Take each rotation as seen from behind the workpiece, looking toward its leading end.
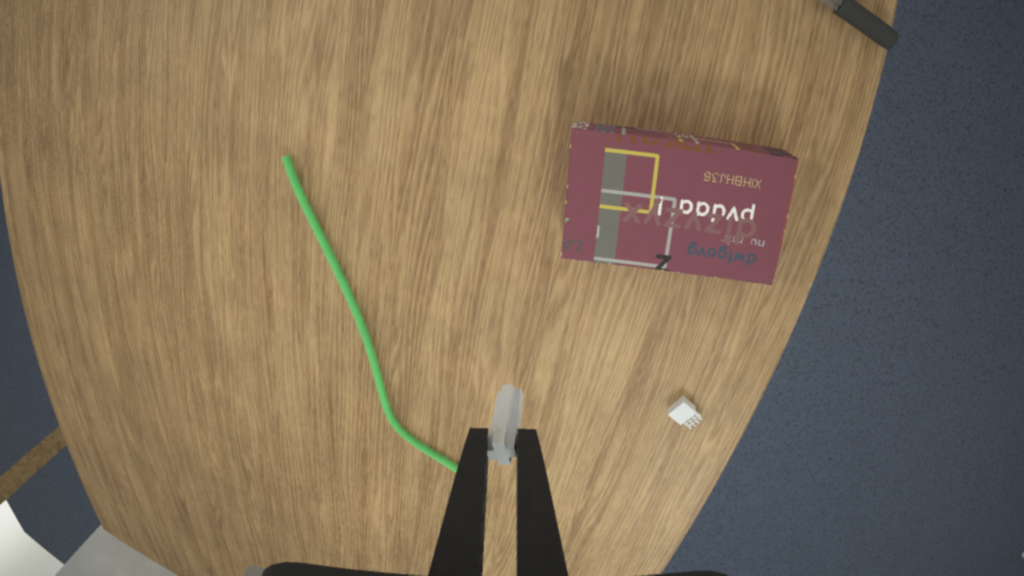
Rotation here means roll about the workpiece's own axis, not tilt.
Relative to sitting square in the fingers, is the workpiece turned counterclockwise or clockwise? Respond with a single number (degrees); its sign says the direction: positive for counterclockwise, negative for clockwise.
15
